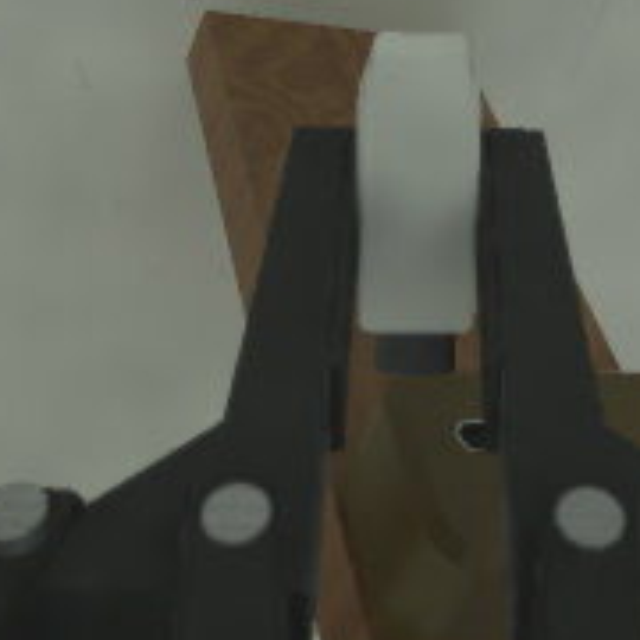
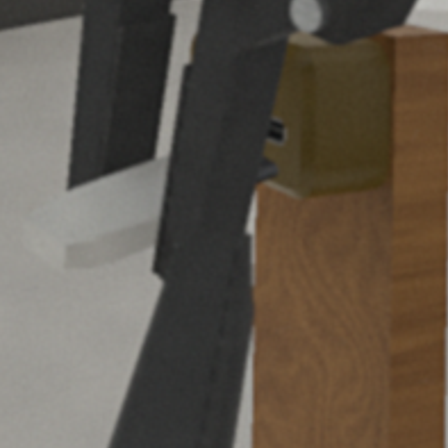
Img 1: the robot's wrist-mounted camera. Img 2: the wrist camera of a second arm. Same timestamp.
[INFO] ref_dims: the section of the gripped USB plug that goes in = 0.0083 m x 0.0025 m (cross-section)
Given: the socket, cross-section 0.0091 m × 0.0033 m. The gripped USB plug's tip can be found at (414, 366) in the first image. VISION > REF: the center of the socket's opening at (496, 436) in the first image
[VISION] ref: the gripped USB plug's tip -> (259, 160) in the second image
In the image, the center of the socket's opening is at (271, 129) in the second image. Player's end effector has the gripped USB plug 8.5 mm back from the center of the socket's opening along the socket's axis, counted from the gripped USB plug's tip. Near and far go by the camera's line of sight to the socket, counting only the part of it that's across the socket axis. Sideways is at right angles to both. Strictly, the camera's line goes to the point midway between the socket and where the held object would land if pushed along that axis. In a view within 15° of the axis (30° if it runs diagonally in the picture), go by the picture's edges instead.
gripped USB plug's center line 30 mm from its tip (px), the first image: (419, 125)
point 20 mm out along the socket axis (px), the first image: (570, 302)
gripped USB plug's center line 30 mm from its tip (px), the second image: (99, 222)
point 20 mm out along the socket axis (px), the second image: (152, 140)
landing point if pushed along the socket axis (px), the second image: (310, 154)
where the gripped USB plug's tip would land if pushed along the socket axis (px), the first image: (385, 423)
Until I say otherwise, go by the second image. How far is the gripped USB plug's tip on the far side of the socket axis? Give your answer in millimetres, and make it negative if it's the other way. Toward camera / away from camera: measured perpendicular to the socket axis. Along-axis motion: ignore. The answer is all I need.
-12.2
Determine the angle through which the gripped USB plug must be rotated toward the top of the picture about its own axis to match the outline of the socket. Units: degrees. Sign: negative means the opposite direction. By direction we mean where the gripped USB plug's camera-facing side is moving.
18.9
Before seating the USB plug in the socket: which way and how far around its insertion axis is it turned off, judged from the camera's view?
clockwise 18.9°
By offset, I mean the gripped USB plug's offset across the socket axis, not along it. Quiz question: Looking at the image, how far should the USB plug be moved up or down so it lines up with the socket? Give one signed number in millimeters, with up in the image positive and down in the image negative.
+4.5 mm
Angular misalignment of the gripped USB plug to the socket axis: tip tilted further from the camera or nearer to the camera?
further
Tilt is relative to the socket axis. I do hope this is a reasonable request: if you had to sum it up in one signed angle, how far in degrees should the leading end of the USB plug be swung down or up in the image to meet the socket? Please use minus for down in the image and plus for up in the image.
-10.8°
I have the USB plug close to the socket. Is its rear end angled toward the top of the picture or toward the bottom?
Bottom
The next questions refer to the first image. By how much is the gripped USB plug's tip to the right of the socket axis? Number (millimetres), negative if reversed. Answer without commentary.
-10.8
